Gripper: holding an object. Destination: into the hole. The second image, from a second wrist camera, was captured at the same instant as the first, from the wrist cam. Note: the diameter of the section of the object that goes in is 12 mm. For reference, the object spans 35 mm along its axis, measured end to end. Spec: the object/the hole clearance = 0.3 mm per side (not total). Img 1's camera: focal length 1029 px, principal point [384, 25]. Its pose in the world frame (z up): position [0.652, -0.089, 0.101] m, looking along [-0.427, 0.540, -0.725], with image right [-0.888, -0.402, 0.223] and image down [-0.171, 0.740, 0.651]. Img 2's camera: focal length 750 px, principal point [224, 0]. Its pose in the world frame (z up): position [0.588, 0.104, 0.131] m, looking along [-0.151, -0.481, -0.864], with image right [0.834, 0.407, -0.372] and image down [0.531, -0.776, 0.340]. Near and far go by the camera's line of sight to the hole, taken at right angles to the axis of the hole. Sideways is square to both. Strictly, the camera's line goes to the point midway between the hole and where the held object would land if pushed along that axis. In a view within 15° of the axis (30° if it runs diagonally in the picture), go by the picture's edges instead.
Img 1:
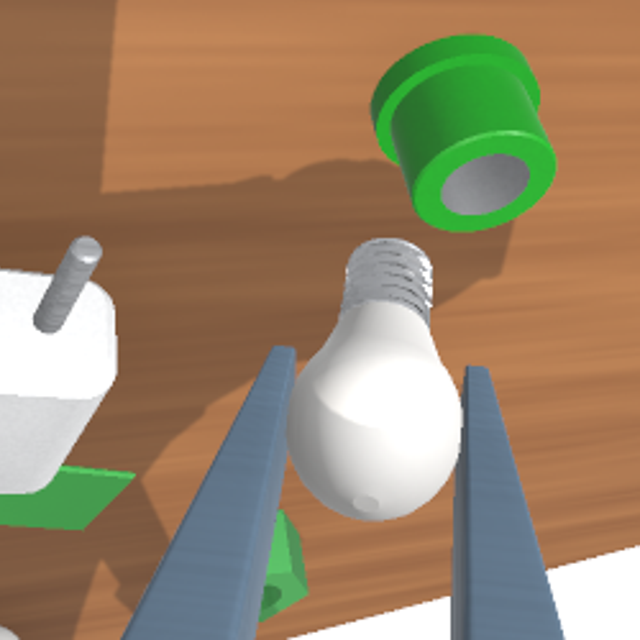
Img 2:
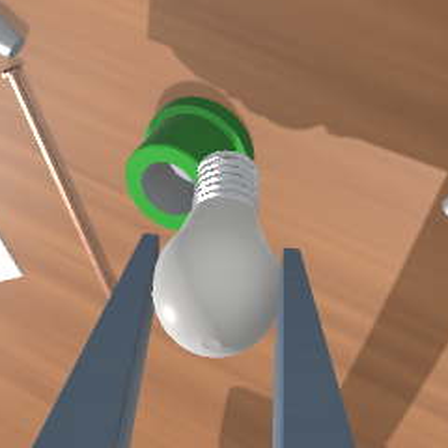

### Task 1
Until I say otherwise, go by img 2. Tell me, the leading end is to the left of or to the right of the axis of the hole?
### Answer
right
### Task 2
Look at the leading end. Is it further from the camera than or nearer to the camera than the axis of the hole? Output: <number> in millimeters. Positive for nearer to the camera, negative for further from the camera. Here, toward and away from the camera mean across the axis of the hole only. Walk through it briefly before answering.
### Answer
Img 2: leading end at [228, 172], hole at [168, 189]
Img 1: leading end at [390, 267], hole at [485, 185]
Let g be the gap along the axis, d the offset away from img 2's camera, and s the offset to the right in img 2
s ≈ 7.4 mm
In img 2 it looks -9.3 mm out along the axis: 0.69 g + 0.73 d - 0.02 s = -9.3
In img 1 it looks 5.7 mm out along the axis: 0.81 g - 0.41 d - 0.42 s = 5.7
Solving: g = 3.1 mm, d = -15.4 mm
Answer: 15.4
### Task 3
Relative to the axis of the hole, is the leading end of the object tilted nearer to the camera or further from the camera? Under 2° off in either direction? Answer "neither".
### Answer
neither
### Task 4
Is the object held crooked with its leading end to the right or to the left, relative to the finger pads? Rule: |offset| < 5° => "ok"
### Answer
ok
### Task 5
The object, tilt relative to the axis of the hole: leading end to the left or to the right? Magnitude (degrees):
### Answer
left, 20°
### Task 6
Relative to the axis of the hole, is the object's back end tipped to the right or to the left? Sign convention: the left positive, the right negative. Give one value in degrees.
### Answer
-20
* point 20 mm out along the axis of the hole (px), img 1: [534, 311]
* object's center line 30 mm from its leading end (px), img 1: [370, 459]
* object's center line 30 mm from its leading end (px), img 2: [214, 312]
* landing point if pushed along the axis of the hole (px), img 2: [234, 163]
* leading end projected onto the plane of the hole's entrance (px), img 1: [385, 249]
